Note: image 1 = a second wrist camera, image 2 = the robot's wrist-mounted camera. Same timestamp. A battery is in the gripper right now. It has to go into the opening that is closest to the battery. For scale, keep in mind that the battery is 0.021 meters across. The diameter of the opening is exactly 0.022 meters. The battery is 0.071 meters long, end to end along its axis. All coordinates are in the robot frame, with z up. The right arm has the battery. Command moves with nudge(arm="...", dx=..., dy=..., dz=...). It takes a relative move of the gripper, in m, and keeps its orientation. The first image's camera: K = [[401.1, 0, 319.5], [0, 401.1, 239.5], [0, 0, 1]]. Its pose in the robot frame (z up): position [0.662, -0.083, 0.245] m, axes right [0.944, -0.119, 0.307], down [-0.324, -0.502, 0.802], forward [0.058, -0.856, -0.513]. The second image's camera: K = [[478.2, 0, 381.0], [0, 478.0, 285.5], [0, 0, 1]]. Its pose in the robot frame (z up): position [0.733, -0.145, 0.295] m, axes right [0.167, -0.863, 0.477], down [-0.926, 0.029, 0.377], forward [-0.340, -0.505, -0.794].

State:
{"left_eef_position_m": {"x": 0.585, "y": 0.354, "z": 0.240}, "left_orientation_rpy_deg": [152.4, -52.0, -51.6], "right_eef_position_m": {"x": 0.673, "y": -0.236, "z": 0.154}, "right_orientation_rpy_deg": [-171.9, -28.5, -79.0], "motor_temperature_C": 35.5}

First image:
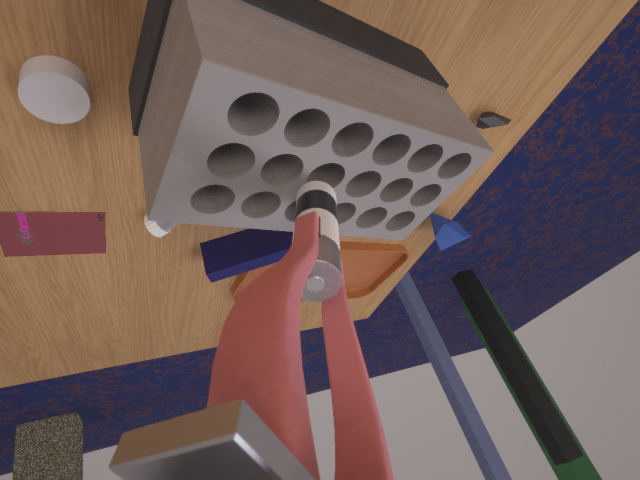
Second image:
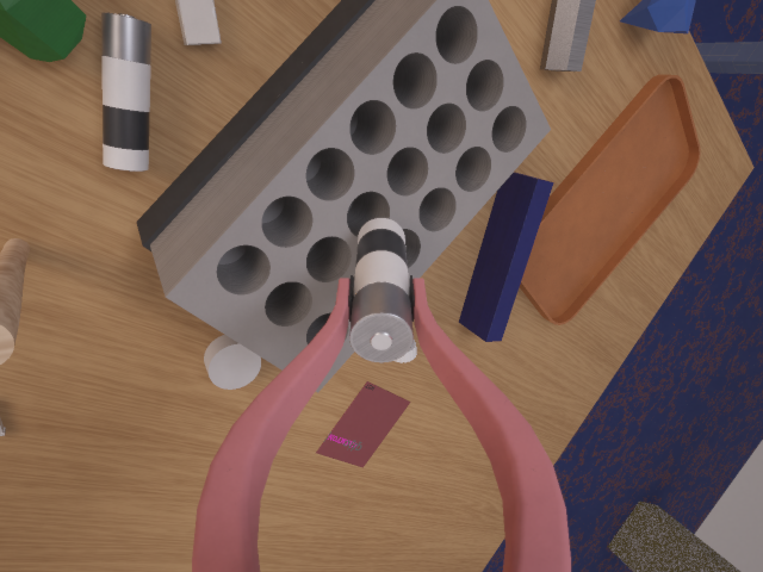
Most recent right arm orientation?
[-171.9, -28.5, -79.0]

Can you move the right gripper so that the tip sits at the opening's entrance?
nudge(arm="right", dx=0.008, dy=0.004, dz=-0.008)

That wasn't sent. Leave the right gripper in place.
nudge(arm="right", dx=0.000, dy=0.000, dz=0.000)
